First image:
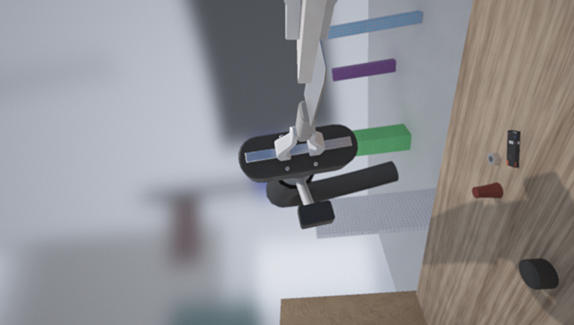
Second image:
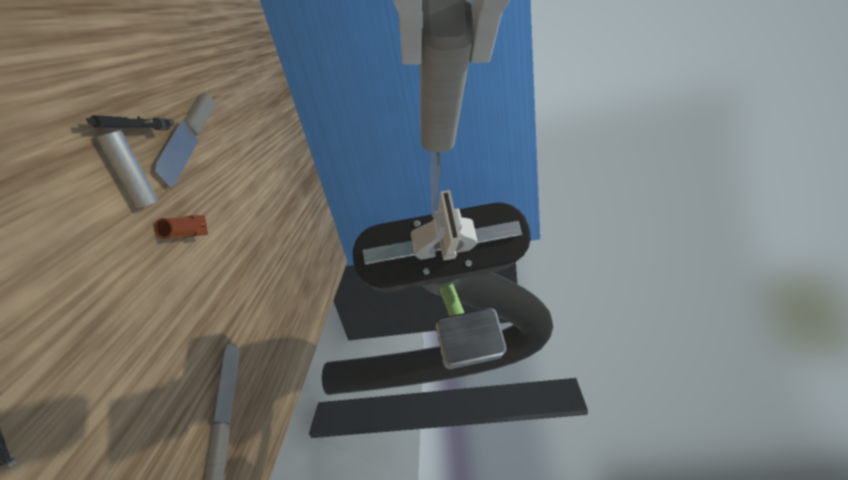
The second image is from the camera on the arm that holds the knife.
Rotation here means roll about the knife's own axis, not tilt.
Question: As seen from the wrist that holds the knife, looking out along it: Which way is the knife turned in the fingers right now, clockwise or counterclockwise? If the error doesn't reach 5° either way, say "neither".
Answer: neither
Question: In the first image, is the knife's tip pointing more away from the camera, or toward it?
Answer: Toward
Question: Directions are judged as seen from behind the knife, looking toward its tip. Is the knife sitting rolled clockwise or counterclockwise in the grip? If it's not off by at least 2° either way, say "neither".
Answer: neither
